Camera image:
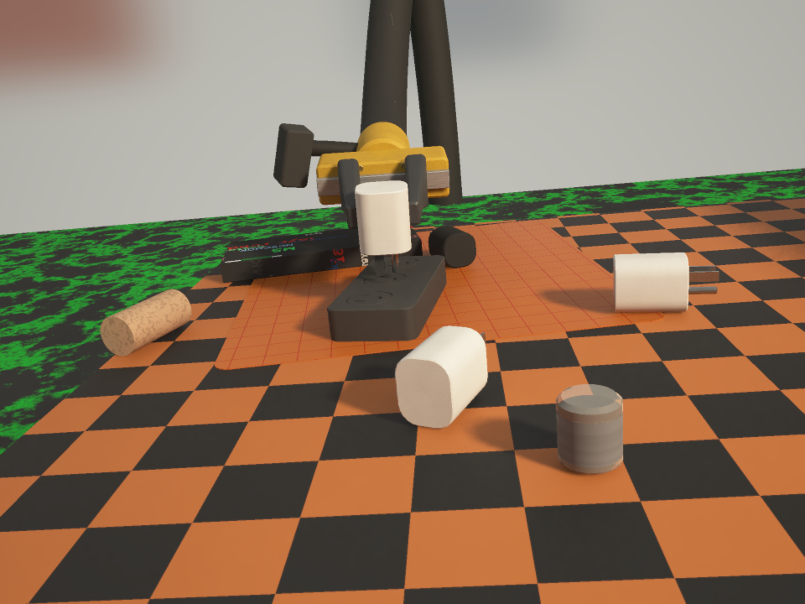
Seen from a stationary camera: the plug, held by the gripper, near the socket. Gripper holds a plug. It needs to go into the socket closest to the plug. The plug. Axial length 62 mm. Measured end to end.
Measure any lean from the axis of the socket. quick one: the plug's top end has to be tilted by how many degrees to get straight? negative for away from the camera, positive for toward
-7°
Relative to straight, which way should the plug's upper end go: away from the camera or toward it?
Its upper end should go away from the camera.
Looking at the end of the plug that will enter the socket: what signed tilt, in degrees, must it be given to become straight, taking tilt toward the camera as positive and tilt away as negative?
7°
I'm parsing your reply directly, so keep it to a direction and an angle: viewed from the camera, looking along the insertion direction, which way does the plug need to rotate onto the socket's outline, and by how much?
clockwise 13°
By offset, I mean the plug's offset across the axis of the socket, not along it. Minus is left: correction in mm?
-2 mm
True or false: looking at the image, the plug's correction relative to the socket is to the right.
False
